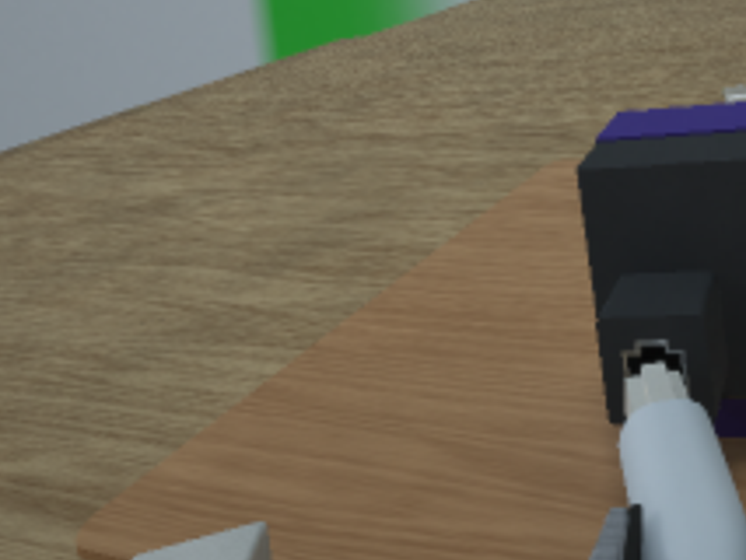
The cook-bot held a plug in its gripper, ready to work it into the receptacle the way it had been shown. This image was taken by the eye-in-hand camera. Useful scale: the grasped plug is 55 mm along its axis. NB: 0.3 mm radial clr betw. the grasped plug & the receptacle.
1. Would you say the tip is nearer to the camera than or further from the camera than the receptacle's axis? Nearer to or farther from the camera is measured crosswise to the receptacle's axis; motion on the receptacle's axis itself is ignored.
Further
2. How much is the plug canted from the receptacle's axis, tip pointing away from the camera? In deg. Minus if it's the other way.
11
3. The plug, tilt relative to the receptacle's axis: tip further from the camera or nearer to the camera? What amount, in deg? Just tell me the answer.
11 degrees further
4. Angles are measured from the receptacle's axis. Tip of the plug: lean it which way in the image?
Right
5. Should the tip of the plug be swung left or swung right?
It should be swung right.
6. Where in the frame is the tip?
(652, 389)
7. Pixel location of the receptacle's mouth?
(655, 370)
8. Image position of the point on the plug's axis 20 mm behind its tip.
(670, 454)
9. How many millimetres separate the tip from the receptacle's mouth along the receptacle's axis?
3.9 mm
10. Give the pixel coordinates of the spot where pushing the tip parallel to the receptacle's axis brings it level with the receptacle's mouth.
(656, 377)
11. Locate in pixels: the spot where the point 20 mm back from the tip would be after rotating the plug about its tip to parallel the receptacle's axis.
(626, 460)
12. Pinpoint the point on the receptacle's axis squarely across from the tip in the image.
(651, 382)
